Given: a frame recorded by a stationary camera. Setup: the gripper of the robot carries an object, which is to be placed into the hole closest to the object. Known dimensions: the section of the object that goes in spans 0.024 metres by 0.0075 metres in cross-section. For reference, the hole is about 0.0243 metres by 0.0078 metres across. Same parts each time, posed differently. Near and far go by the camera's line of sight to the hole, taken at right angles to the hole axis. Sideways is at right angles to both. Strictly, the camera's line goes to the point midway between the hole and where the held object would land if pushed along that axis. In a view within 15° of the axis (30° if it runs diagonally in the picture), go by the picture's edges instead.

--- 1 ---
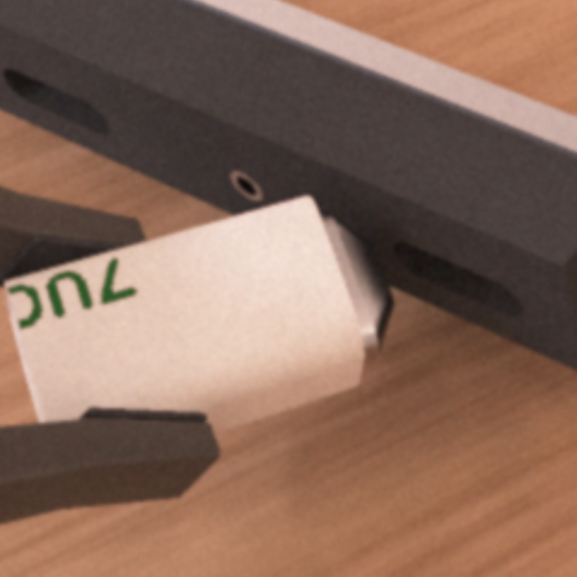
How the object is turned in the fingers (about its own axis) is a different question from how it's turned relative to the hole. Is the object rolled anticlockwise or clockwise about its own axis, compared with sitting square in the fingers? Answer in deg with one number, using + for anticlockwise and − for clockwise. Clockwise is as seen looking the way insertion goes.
-10
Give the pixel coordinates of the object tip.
(382, 275)
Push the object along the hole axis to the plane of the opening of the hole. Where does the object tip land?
(410, 245)

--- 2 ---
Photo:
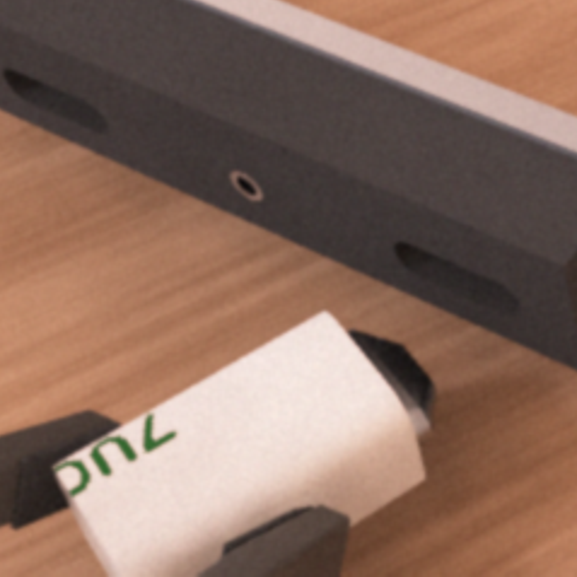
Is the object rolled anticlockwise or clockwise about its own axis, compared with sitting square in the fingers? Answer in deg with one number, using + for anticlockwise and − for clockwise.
-2
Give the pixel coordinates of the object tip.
(418, 367)
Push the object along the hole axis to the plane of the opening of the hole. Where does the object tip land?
(465, 313)

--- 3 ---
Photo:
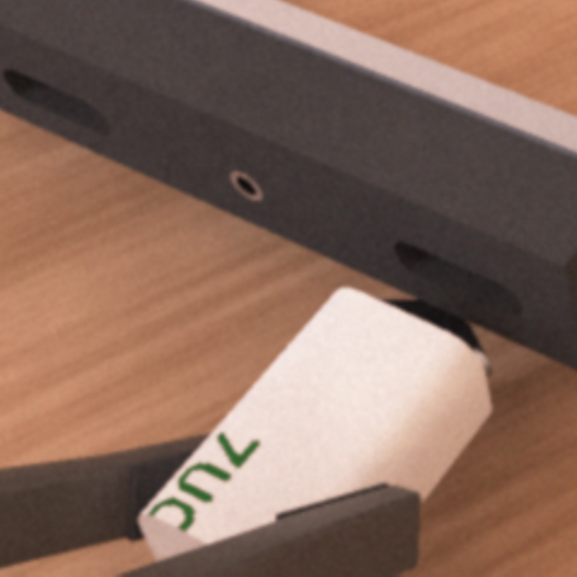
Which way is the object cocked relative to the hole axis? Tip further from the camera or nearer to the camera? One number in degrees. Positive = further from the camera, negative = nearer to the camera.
1
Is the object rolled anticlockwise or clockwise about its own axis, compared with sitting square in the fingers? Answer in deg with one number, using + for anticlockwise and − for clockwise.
-21
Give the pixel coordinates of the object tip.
(443, 315)
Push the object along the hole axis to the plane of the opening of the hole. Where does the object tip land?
(462, 294)

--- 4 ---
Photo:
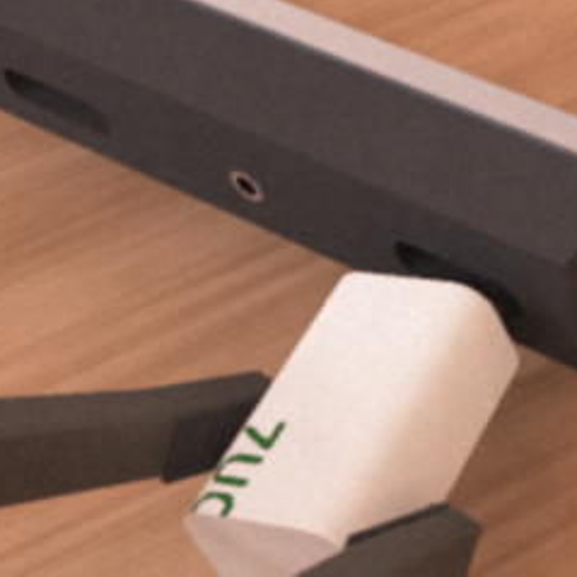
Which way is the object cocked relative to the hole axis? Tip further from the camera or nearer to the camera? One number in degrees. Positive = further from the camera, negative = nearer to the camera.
6
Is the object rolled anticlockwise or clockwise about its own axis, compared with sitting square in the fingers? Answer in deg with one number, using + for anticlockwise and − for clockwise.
11
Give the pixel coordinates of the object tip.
(453, 284)
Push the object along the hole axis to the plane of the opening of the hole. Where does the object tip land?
(457, 279)

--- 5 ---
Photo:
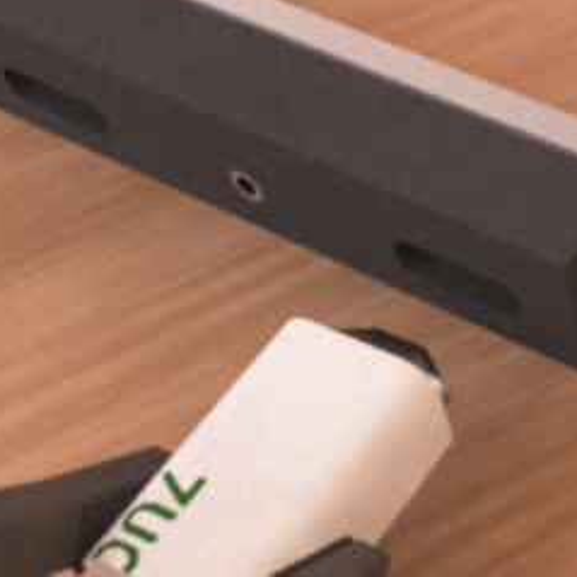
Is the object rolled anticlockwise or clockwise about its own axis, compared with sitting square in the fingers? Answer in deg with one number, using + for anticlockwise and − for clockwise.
0
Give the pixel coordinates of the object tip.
(401, 343)
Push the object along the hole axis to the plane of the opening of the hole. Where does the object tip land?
(457, 279)
